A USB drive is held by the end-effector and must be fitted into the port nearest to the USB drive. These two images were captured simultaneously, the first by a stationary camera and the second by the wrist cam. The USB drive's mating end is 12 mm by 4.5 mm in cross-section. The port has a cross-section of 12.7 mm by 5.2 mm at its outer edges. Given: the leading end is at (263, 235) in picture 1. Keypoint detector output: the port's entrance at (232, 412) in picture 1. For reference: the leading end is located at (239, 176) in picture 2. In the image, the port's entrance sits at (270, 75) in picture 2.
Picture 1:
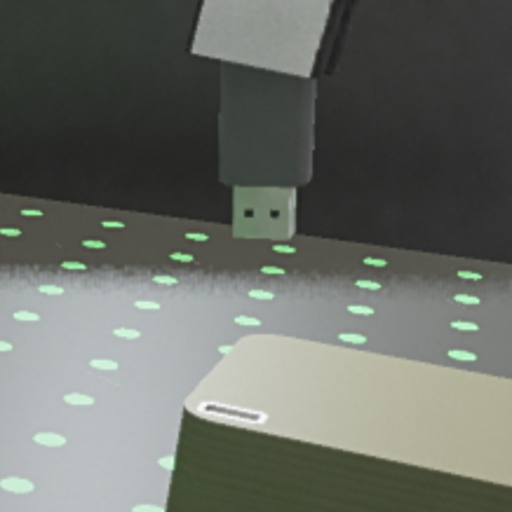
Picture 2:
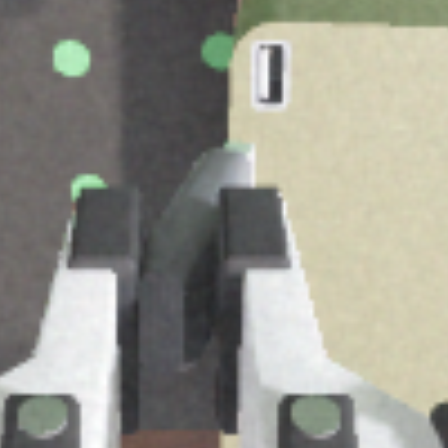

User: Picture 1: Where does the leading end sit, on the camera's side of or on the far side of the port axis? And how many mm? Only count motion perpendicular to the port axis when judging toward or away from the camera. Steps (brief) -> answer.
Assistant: Picture 1: leading end at (263, 235), port at (232, 412)
Picture 2: leading end at (239, 176), port at (270, 75)
Let g be the gap along the axis, d the offset away from picture 1's camera, and s the offset to the right in picture 1
s ≈ -0.7 mm
In picture 1 it looks 38.5 mm out along the axis: 0.94 g + 0.35 d = 38.5
In picture 2 it looks -4.0 mm across the axis (right is positive): 0.98 d + 0.19 s = -4.0
Solving: g = 42.4 mm, d = -3.9 mm
=> Camera's side, 3.9 mm

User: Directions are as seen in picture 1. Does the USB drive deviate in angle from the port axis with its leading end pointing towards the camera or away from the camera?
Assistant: Away

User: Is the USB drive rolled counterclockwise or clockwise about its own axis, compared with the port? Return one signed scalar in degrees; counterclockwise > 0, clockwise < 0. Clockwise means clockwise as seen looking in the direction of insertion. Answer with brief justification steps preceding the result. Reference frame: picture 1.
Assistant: Across its leading end, its midline runs from (235, 233) to (292, 236)
Matched to the port, that would run from (235, 233) to (292, 236)
So it's rolled about 0°
=> 0

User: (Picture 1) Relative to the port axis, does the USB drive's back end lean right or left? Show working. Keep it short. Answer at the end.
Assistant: Leading end at (263, 235)
30 mm back along its center line: (267, 96)
If it were straight, that would be at (291, 92)
The difference has a component of 22.6 px left
At about 5.07 px/mm, that's 22.6 / 5.07 = 4.5 mm
Its back end leans asin(4.5 / 30) = 9° that way, so its leading end points right
=> Left

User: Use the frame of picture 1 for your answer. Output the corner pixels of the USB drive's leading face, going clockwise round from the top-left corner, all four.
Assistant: (237, 230), (294, 232), (289, 240), (232, 237)

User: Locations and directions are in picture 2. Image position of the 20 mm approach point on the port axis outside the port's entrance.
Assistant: (267, 118)

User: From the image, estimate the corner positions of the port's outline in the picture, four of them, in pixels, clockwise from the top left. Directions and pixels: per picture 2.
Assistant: (257, 44), (284, 45), (281, 104), (255, 103)

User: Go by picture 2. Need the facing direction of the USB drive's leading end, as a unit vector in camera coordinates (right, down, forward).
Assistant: [0.24, -0.23, 0.94]

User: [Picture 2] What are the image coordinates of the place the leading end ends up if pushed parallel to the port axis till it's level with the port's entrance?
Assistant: (249, 74)

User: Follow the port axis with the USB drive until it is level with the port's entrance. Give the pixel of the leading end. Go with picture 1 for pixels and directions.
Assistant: (227, 418)
